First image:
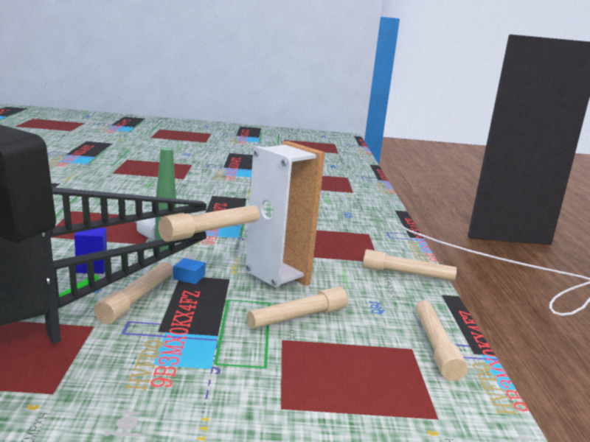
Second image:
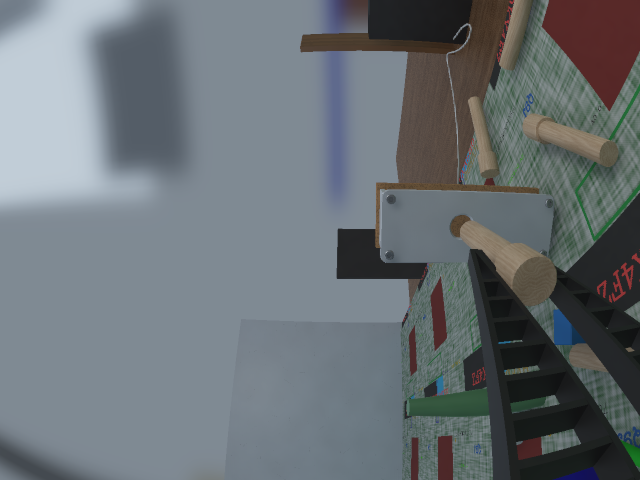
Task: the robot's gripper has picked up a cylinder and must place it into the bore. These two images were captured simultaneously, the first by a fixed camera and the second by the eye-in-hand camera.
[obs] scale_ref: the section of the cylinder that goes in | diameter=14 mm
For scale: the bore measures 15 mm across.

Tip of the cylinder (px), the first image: [254, 213]
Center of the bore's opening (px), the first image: [267, 209]
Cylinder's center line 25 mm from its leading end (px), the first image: [231, 217]
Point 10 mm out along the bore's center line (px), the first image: [258, 211]
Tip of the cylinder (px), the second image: [471, 232]
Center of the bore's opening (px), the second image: [462, 226]
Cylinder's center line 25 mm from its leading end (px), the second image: [483, 241]
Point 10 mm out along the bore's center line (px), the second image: [467, 230]
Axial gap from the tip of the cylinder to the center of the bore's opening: 14.9 mm
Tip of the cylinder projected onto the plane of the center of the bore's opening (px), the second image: [463, 226]
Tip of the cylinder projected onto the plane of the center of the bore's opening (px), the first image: [267, 210]
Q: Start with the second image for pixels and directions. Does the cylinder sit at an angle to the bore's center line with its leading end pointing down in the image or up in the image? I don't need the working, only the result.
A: Down
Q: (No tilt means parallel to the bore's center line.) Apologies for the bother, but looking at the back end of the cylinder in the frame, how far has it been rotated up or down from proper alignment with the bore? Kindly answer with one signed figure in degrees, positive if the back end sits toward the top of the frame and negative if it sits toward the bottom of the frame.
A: +2°
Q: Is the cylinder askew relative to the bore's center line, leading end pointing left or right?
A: Right
